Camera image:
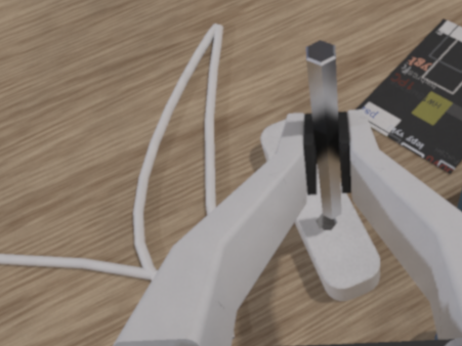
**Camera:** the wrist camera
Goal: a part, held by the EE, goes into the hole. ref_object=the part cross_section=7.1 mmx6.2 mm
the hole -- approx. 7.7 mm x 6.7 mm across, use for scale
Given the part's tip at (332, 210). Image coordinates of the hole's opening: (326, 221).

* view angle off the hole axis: 28 degrees
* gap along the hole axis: 10.3 mm

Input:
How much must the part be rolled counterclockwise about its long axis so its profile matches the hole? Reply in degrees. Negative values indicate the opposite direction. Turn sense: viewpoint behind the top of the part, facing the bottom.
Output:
+21

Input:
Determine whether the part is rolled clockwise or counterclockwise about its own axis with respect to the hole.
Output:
clockwise

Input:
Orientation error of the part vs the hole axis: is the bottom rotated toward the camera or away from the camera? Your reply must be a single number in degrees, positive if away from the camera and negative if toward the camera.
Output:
+3
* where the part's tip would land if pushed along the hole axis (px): (333, 224)

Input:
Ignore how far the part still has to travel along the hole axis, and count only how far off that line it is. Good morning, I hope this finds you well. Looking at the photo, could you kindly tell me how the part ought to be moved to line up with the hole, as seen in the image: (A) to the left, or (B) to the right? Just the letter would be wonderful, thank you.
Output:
A

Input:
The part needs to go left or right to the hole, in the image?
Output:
Left

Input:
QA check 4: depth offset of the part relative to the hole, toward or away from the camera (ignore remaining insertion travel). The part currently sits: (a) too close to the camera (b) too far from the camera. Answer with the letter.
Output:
a

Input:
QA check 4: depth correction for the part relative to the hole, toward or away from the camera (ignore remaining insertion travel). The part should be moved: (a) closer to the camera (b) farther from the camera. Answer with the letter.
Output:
b

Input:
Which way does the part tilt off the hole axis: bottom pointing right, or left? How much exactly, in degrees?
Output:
1 degree left
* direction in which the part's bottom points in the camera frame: [0.05, 0.45, 0.89]
